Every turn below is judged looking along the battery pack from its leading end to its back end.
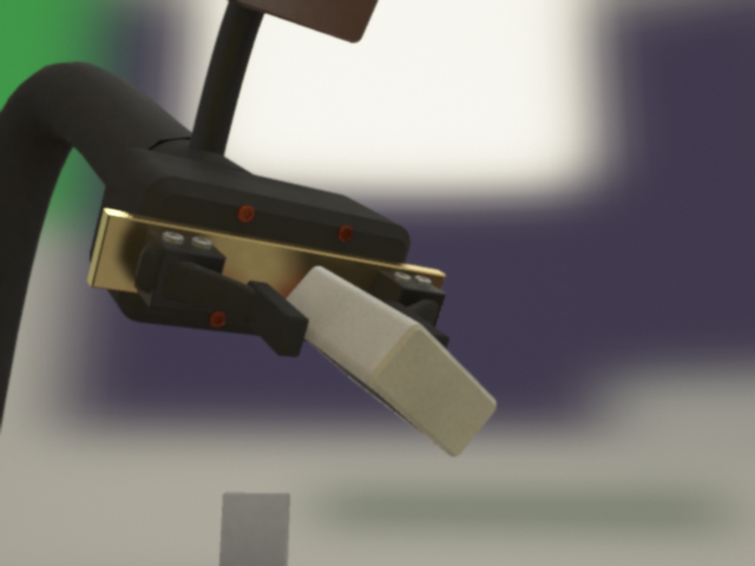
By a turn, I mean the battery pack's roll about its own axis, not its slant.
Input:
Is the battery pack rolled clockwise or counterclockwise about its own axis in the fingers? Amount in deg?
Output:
30° clockwise
